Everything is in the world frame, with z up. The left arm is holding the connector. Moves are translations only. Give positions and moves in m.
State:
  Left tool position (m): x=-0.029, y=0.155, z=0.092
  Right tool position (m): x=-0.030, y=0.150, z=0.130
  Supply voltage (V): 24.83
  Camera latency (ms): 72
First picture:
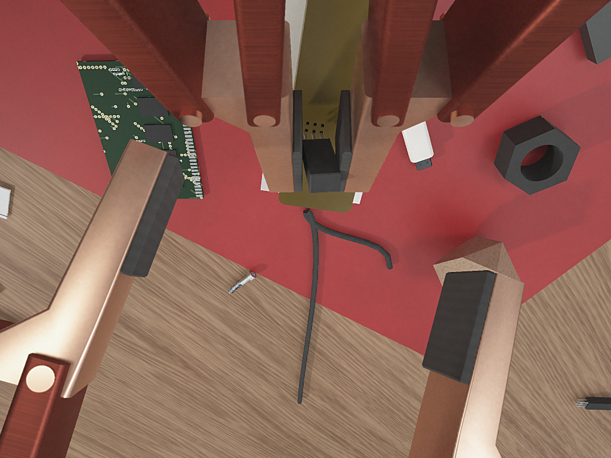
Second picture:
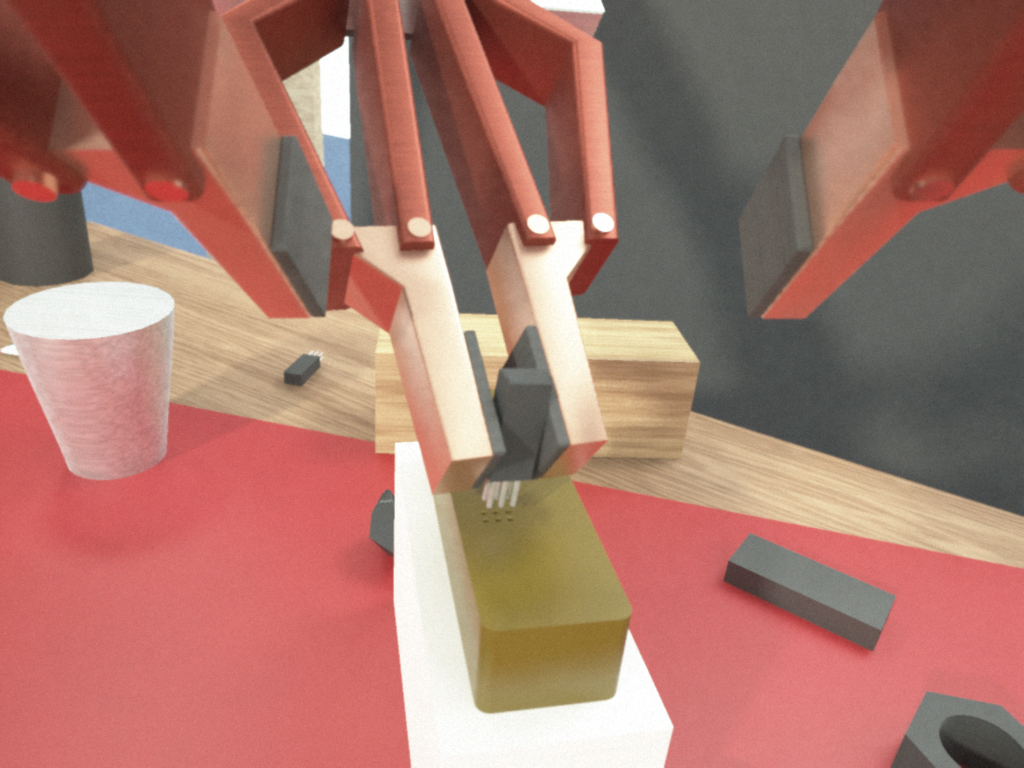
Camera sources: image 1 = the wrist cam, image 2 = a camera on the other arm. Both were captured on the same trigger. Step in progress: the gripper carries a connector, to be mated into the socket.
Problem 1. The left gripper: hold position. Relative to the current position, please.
x=0.000, y=0.000, z=0.000

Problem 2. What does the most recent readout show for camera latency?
72 ms
